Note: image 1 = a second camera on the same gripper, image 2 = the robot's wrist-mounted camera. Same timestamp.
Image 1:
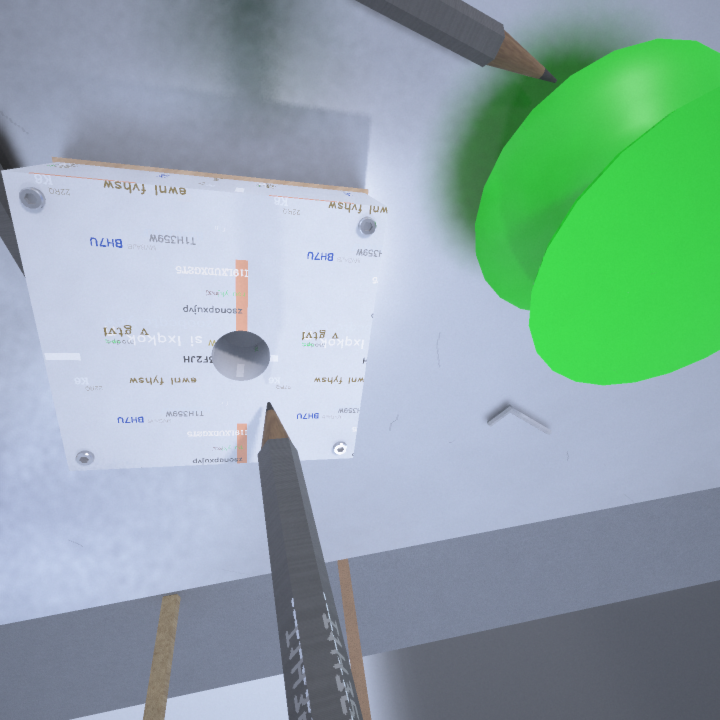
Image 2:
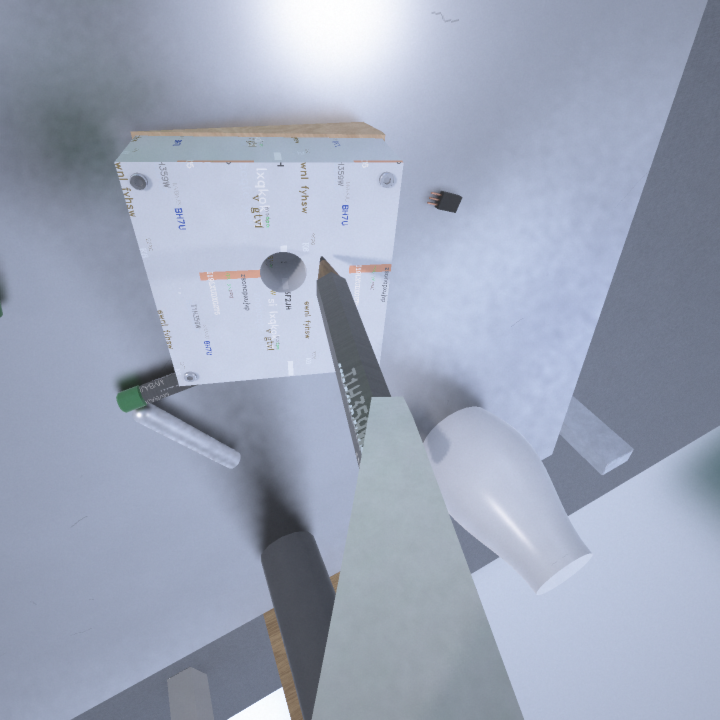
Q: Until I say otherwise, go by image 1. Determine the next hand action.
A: Swing the grasped pencil's rear end 5° left, pivoting on its leading end. Move the grasped pencil 0.86 cm left and 1.36 cm towards the camera. Then slide it straight in.
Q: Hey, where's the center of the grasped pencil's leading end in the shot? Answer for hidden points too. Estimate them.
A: [268, 403]
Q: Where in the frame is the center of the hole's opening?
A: [241, 356]
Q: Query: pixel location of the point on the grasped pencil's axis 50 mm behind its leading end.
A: [292, 533]
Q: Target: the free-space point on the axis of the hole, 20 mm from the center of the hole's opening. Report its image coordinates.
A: [238, 391]
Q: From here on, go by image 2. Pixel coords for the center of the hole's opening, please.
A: [283, 272]
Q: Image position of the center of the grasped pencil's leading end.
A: [321, 257]
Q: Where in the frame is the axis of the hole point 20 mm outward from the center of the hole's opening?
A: [287, 302]
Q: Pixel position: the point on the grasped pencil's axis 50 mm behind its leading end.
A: [345, 332]
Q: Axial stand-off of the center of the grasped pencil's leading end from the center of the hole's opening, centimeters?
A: 0.52 cm
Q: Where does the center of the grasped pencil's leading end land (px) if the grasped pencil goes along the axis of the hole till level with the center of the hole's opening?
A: [319, 250]
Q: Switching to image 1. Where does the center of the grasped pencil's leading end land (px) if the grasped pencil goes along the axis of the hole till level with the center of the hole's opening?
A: [268, 394]
